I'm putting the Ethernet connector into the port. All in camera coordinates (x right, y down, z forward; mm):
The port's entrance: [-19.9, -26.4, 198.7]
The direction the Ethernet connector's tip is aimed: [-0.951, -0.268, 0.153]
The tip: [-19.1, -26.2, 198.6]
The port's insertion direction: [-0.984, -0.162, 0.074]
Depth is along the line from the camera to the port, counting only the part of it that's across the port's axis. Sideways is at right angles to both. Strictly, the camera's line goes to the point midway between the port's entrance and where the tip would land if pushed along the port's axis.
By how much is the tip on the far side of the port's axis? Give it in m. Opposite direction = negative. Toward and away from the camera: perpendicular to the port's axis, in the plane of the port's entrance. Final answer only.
0.0000

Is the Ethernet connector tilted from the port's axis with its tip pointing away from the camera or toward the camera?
Away

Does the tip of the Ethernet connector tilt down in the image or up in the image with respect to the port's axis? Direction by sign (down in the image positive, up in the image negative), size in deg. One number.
-6
